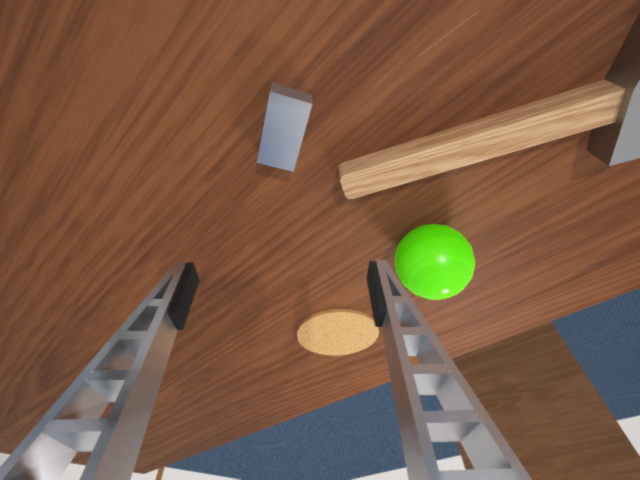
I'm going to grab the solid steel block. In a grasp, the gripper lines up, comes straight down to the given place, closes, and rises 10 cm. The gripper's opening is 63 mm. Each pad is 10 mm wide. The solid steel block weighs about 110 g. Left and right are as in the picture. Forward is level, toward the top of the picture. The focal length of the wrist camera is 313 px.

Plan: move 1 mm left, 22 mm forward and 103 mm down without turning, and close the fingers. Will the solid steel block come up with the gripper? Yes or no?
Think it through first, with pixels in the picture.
Open fingertips: [232, 107] and [343, 108]
Their height above the table: 3 mm
Way in: clear.
The fingers overlap it by 12 mm from their tips.
Width at the pads: 25 mm
Once gripped, the pads press on it about 10° from head-on.
Weight: about 110 g
Center of mass: [283, 129], 11 mm horizontally from the middle of where it's gripped
The pads can hold that.
Answer: Yes

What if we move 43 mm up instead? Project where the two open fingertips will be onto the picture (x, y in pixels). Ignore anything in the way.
[154, 393] and [389, 388]

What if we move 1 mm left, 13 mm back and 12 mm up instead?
[194, 317] and [364, 315]

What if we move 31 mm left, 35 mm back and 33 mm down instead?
[171, 269] and [293, 268]

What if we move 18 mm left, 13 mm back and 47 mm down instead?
[191, 219] and [316, 218]
